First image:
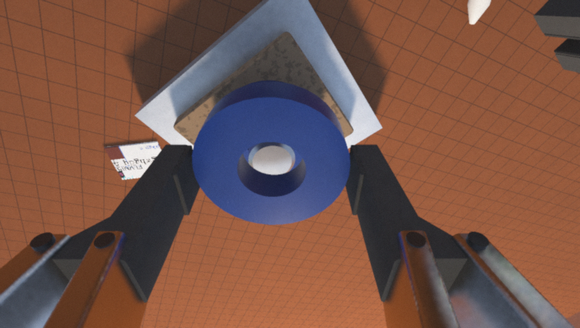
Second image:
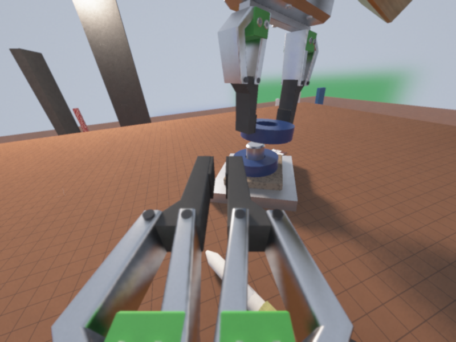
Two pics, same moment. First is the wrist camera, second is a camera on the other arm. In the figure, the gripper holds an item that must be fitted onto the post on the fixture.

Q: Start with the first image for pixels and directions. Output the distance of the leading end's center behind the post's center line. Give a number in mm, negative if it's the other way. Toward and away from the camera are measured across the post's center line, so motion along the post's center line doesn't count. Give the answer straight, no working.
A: -17.3
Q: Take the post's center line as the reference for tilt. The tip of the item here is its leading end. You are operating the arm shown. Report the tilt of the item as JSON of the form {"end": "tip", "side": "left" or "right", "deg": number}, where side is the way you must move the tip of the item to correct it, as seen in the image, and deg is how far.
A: {"end": "tip", "side": "left", "deg": 6}
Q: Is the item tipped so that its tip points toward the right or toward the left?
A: Its tip points toward the right.
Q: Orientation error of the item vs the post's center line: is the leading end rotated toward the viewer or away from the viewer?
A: away
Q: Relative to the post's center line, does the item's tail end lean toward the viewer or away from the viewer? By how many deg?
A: toward, 2°
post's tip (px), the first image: [272, 162]
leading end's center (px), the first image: [273, 150]
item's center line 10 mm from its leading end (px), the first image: [272, 163]
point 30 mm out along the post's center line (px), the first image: [275, 204]
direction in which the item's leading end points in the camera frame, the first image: [0.00, -0.58, 0.81]
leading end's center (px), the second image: [265, 136]
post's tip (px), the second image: [255, 143]
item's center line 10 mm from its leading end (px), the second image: [266, 128]
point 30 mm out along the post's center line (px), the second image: [255, 121]
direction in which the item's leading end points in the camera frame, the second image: [-0.03, 0.89, 0.45]
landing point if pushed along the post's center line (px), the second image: [265, 147]
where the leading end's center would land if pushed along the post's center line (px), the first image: [271, 133]
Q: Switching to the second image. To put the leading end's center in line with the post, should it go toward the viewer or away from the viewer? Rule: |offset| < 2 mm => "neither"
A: away
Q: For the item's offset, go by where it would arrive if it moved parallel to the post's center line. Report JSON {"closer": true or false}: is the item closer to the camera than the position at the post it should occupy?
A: {"closer": true}
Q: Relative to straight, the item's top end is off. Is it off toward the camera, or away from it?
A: away
